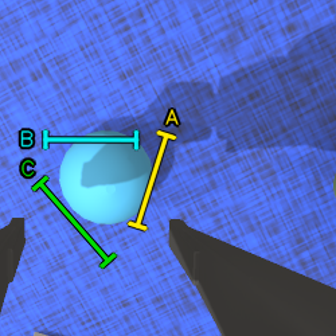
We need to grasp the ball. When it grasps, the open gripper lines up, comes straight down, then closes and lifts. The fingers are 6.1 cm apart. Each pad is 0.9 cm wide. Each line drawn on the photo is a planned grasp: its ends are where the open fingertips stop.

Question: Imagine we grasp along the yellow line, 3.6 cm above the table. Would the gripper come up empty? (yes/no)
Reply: yes
